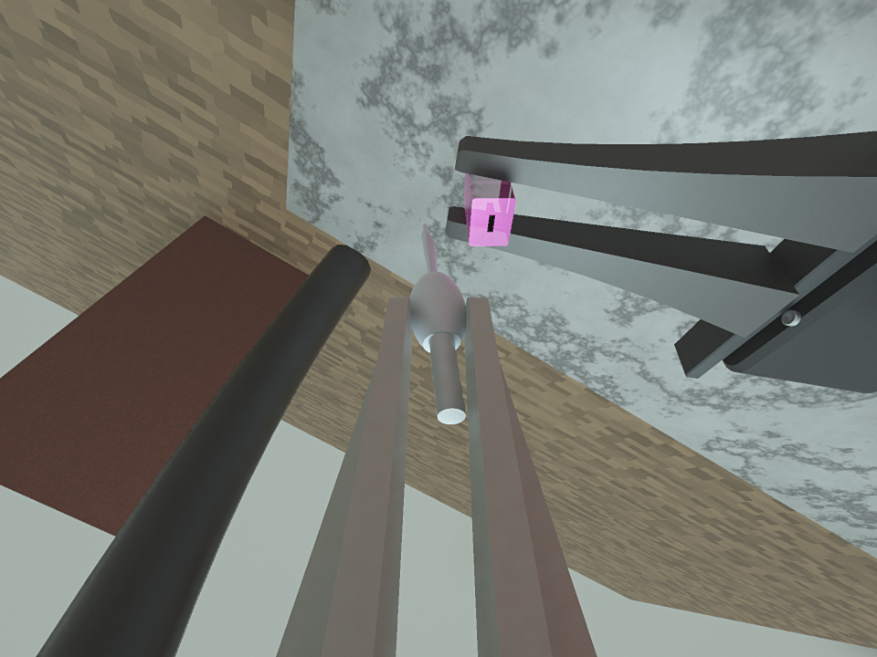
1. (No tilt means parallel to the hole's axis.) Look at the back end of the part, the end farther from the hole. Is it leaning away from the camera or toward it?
Away
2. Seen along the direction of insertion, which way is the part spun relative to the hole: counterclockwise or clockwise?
It's spun counterclockwise.
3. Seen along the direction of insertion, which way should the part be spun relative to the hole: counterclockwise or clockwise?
It should be spun clockwise.
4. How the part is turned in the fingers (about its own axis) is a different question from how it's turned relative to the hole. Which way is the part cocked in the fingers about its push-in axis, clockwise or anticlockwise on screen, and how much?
anticlockwise, 14°
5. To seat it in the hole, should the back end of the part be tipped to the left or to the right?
left
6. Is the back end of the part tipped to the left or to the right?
right
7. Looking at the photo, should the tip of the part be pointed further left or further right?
It should be pointed further right.
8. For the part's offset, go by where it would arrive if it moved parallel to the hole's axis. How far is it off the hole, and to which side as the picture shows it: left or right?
17.1 mm to the left
